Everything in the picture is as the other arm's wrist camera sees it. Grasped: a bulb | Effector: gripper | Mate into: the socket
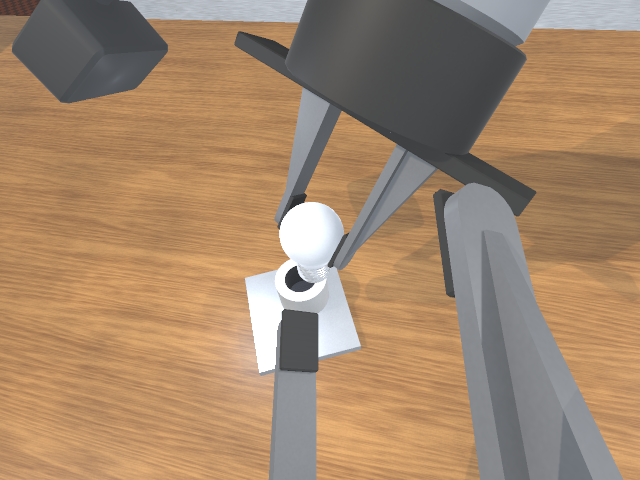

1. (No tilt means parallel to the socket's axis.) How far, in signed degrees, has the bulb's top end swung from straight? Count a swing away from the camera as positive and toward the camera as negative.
-9°
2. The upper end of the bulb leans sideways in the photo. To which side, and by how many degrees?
Right, 3°
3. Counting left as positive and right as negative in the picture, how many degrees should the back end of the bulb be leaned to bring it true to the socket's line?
3°
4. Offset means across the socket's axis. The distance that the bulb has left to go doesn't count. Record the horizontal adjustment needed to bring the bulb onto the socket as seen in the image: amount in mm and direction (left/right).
8 mm left
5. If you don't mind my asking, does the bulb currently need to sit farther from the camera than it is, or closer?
farther
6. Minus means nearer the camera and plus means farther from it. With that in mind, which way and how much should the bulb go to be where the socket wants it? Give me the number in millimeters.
+8 mm
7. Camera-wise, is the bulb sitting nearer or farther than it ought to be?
nearer
